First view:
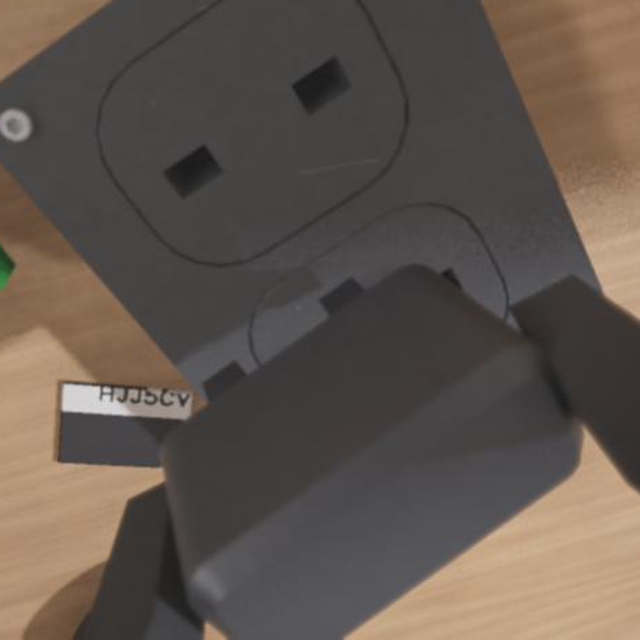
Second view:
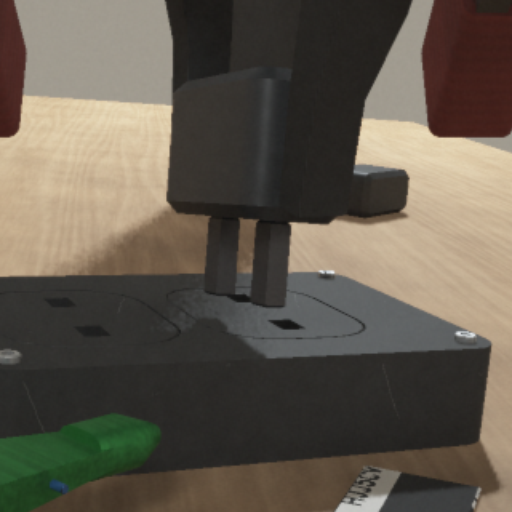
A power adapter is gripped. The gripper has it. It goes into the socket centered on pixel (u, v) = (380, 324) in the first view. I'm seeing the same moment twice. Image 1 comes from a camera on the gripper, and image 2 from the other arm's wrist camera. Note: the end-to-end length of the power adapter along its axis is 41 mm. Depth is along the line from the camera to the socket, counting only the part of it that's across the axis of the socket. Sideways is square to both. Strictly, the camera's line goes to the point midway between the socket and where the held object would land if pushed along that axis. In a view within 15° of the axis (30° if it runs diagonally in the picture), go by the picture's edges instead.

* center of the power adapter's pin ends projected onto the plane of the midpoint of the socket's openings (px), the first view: (276, 319)
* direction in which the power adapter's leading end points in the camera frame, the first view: [-0.26, -0.38, 0.89]
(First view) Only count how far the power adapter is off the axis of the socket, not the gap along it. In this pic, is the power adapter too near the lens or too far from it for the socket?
Too near
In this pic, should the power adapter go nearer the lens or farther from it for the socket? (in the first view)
Farther
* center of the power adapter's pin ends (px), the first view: (282, 337)
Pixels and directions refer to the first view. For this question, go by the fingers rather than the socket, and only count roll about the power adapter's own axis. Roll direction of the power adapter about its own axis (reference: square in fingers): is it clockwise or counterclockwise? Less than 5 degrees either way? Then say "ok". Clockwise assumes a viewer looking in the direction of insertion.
ok
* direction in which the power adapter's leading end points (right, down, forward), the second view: [-0.07, 1.00, 0.07]
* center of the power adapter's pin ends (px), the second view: (241, 300)
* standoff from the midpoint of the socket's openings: 5.8 mm
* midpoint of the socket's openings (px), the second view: (262, 310)
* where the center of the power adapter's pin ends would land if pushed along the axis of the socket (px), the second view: (239, 330)
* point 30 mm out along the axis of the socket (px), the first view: (451, 439)
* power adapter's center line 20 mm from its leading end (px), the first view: (328, 410)
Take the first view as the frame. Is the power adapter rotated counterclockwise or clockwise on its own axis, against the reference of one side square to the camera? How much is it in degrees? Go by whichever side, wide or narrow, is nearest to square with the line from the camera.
3.3 degrees counterclockwise
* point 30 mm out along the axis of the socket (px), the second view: (274, 163)
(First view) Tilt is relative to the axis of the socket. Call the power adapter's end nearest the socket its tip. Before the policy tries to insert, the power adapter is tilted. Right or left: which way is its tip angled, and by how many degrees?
Left, 8.2 degrees
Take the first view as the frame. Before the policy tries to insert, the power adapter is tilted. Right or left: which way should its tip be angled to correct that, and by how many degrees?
Right, 8.2 degrees
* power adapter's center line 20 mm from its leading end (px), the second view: (249, 193)
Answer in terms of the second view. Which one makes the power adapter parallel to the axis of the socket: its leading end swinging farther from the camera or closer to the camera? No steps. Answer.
farther
